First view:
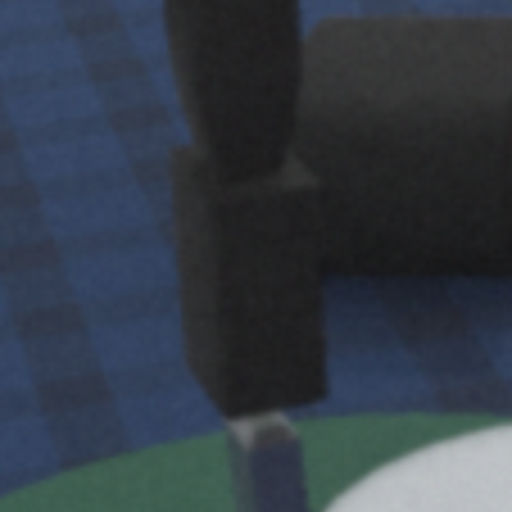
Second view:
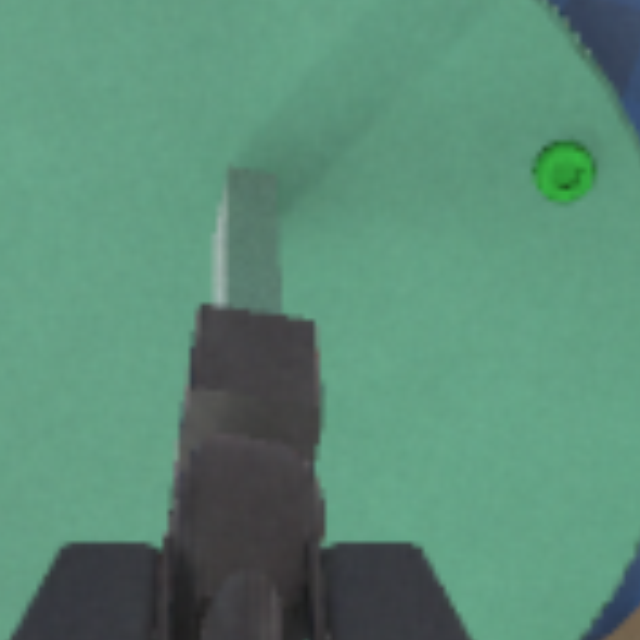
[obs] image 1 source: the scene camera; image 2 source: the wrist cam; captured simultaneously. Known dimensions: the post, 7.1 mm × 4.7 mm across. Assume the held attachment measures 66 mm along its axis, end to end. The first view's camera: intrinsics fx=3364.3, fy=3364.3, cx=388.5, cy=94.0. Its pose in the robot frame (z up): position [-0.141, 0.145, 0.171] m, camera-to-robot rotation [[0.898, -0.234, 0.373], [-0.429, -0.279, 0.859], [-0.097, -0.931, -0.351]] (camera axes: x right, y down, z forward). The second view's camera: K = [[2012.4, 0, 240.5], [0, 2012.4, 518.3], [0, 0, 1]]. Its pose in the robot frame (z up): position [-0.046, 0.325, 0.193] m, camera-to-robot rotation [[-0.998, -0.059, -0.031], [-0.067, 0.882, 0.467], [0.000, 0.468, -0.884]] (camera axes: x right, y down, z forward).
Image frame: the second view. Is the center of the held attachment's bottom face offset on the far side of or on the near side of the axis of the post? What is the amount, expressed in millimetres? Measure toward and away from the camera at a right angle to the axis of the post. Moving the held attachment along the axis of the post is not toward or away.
0.0 mm
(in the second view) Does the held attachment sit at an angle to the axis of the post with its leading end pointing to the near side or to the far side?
Far side
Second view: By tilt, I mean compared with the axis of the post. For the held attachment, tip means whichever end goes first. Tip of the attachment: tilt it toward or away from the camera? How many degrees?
Toward, 6°
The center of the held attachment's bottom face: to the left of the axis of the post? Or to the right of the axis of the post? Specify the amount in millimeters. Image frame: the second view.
0.0 mm
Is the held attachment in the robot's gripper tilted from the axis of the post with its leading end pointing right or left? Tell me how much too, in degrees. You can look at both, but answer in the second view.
Right, 1 degree
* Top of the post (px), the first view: (260, 415)
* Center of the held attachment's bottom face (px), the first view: (256, 381)
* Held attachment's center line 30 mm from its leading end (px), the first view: (234, 60)
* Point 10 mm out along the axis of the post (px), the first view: (247, 308)
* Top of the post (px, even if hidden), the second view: (246, 365)
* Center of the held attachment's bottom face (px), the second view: (246, 381)
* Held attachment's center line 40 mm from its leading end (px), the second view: (241, 595)
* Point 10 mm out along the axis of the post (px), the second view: (246, 418)
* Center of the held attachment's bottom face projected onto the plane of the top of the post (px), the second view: (246, 365)
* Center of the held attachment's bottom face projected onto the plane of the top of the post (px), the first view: (260, 415)
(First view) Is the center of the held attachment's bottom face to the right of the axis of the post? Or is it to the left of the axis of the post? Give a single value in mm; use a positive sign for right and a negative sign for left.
0.0
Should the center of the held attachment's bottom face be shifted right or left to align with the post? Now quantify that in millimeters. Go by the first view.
0.0 mm
